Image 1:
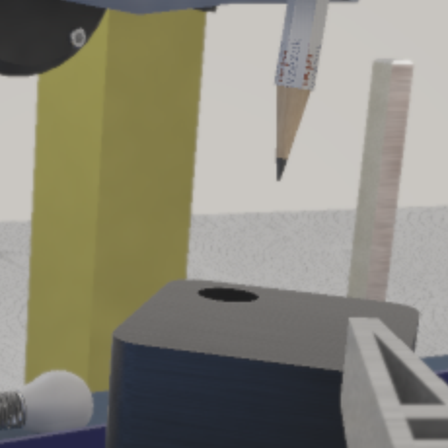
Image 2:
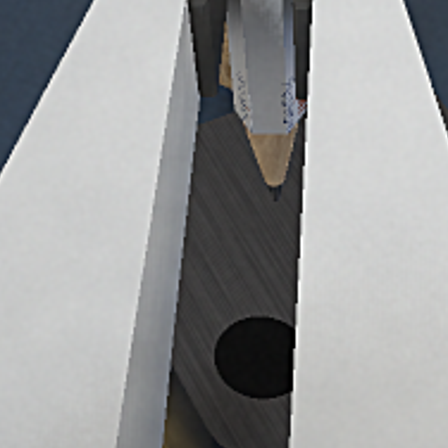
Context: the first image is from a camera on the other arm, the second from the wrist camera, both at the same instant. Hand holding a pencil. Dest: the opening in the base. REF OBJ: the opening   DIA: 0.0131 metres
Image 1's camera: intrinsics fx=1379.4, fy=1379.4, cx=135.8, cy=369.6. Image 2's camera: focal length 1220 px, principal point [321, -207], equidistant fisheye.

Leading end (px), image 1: [278, 181]
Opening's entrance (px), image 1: [228, 294]
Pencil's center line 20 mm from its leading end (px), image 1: [294, 81]
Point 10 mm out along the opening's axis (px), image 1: [232, 248]
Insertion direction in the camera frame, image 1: [-0.07, 0.96, 0.28]
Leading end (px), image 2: [275, 198]
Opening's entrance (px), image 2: [261, 357]
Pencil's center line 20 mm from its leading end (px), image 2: [270, 102]
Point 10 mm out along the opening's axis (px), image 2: [266, 325]
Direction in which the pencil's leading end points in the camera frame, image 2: [0.00, 0.79, 0.61]
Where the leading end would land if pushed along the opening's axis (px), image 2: [261, 293]
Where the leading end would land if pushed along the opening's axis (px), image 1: [266, 304]
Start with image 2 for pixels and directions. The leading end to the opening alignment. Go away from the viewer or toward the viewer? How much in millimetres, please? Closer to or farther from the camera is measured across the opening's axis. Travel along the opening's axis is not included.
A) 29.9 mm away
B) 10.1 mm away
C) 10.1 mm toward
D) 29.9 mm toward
C
